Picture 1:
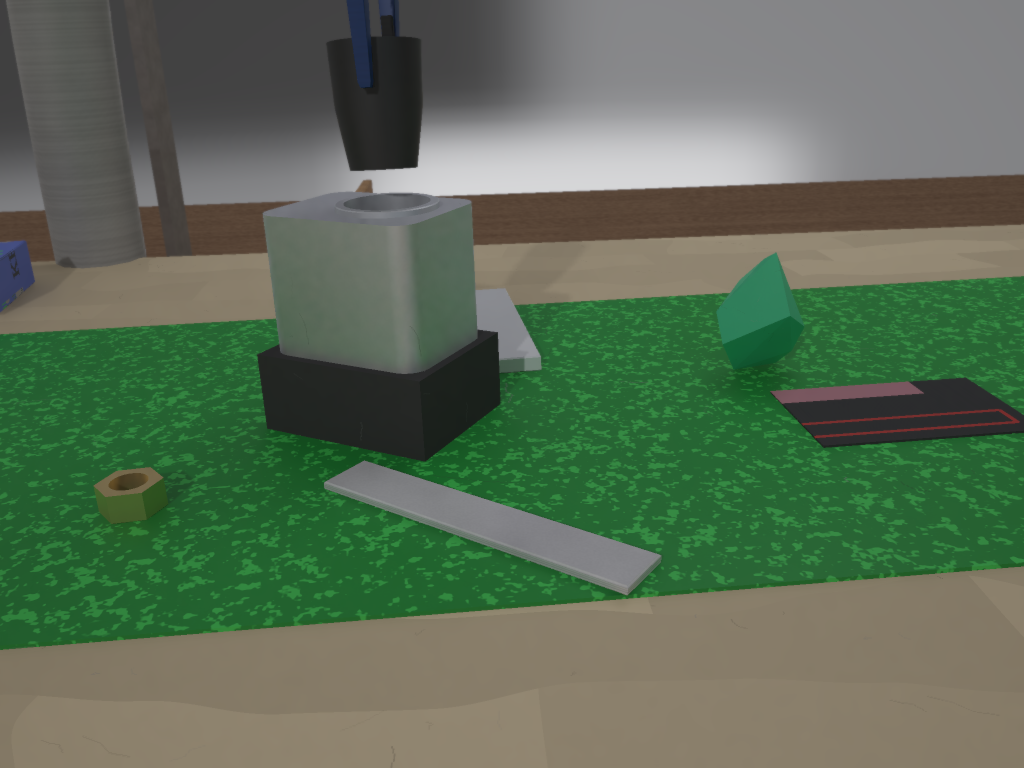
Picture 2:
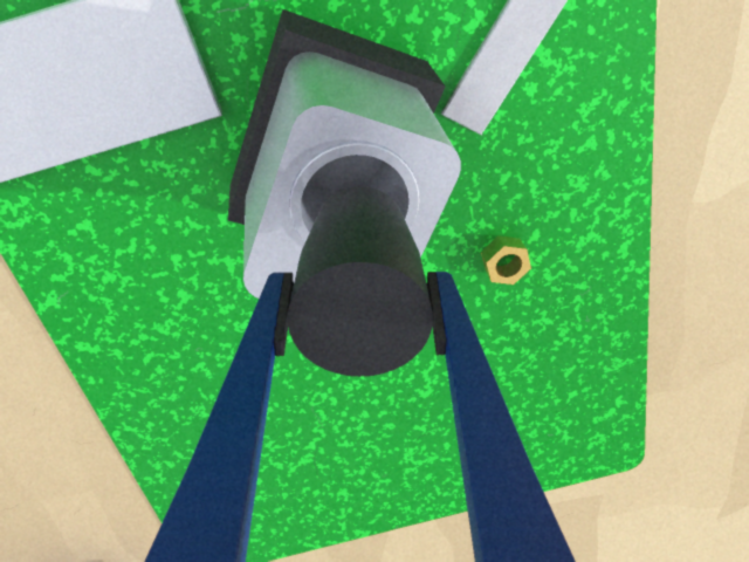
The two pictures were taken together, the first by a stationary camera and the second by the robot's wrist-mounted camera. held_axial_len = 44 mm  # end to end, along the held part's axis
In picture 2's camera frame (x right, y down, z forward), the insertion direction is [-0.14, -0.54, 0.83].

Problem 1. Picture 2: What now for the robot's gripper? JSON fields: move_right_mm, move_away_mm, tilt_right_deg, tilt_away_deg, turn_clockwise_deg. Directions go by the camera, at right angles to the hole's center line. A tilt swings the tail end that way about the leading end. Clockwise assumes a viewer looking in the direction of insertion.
{"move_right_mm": 0.1, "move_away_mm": -0.2, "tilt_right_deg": 7, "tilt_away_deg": 0, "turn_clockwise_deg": 0}
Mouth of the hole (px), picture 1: (387,201)
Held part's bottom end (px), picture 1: (384,169)
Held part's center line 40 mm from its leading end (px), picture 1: (374,54)
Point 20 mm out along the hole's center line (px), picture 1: (382,146)
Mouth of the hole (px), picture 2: (355,205)
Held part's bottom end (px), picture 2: (360,225)
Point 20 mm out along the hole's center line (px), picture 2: (364,239)
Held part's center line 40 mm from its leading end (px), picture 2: (360,311)
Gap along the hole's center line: 11.9 mm
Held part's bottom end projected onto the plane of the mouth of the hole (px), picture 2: (355,206)
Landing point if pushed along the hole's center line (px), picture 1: (386,201)
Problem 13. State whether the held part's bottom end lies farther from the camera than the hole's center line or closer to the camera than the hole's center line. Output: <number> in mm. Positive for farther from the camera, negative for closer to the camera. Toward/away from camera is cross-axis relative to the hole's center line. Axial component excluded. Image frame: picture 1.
0.1
